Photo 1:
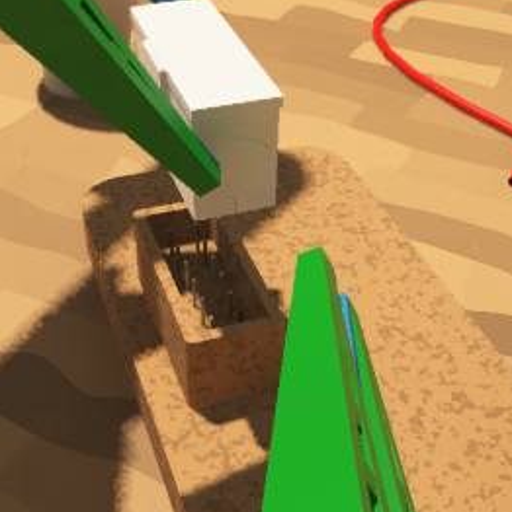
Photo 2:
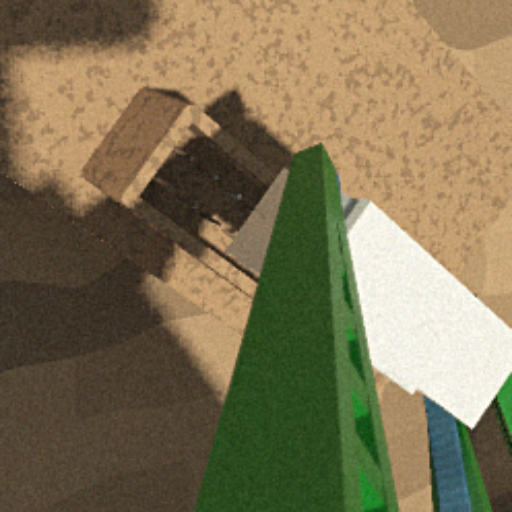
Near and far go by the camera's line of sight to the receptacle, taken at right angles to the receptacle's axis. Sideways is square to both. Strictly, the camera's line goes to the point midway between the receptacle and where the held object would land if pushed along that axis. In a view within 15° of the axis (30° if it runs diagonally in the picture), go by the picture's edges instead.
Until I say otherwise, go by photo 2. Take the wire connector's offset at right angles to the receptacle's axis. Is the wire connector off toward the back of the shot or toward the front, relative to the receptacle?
Toward the back
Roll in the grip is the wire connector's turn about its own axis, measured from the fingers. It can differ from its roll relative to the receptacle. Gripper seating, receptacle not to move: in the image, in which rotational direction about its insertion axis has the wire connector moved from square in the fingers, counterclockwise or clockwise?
Counterclockwise
